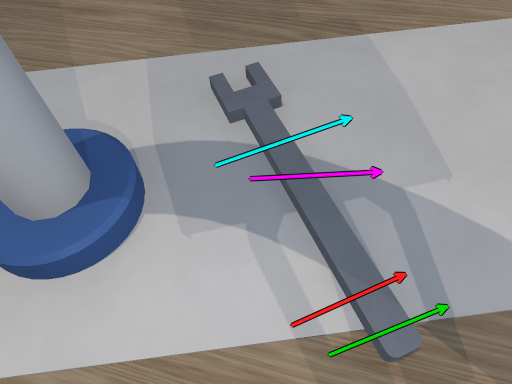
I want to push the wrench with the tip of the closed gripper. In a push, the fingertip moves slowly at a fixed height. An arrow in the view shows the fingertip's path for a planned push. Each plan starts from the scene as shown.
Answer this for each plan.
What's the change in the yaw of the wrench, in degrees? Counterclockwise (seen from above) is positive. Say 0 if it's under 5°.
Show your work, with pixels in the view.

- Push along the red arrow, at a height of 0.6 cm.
Center of mass: [291, 167]
Path: [292, 325] to [404, 274]
Looking along the push, its line passes 8.2 cm right of the center of mass.
Pushing on the right turns it counterclockwise.
Answer: 18

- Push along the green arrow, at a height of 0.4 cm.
Center of mass: [291, 167]
Path: [330, 354] to [446, 306]
Looking along the push, its line passes 10.0 cm right of the center of mass.
Pushing on the right turns it counterclockwise.
Answer: 19
